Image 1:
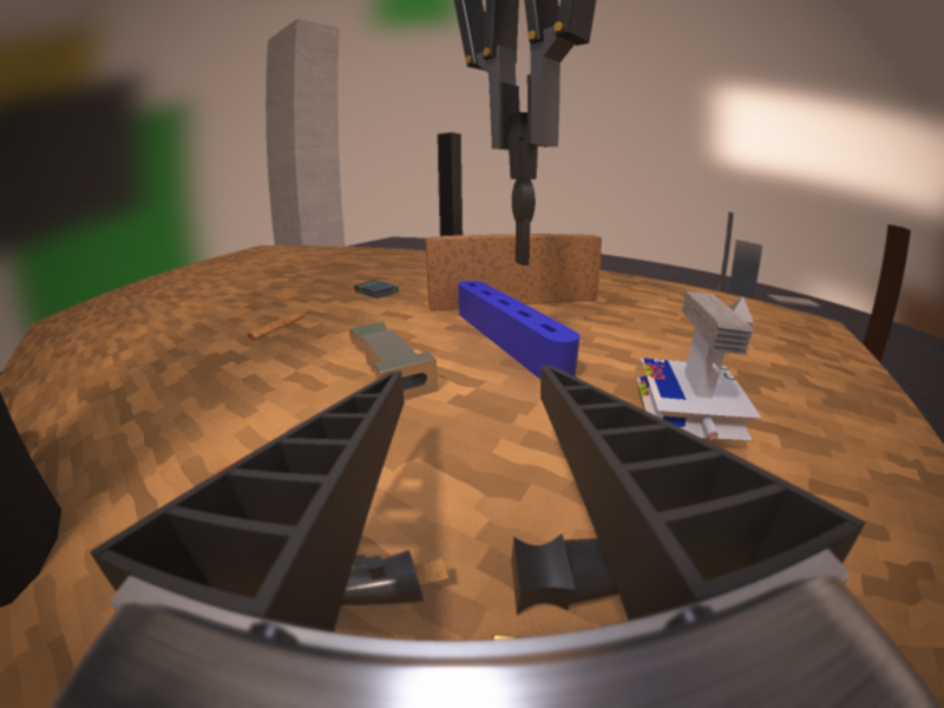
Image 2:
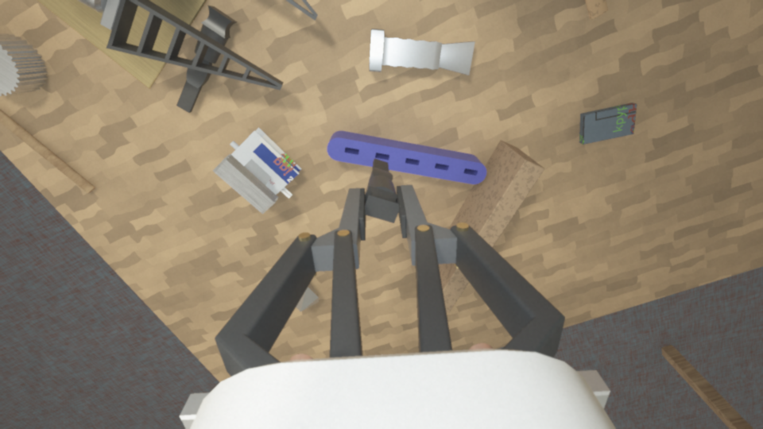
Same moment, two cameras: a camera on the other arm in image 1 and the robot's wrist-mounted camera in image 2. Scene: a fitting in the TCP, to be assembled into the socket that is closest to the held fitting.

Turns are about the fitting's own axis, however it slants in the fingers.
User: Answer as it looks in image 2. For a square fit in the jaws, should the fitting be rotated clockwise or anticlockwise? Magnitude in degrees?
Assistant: 21° anticlockwise

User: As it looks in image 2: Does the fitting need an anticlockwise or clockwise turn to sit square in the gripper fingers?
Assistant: Anticlockwise

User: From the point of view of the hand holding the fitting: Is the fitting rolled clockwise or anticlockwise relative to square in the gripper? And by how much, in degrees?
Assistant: 21° clockwise
